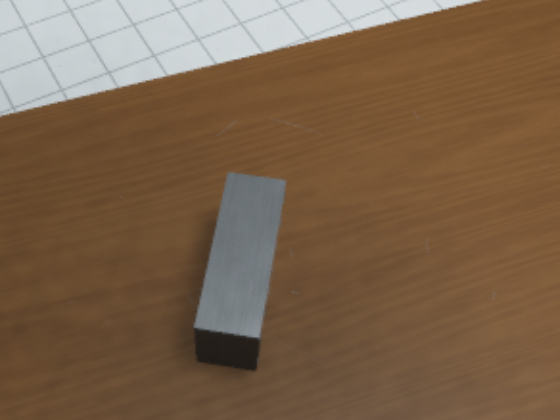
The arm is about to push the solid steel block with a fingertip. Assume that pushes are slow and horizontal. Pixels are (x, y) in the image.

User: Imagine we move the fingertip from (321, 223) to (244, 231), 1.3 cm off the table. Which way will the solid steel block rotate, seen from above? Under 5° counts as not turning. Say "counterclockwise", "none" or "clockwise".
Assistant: counterclockwise
